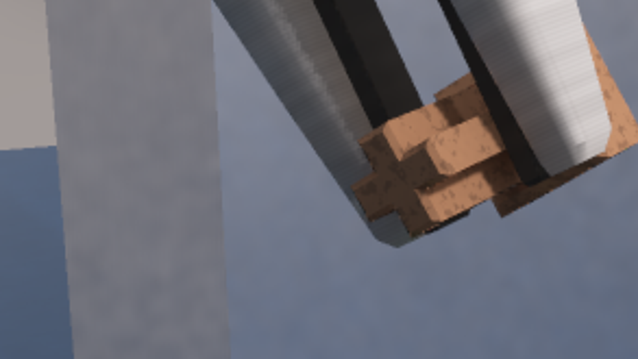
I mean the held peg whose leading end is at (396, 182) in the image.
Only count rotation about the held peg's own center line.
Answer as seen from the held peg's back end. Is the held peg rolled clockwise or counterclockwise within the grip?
clockwise
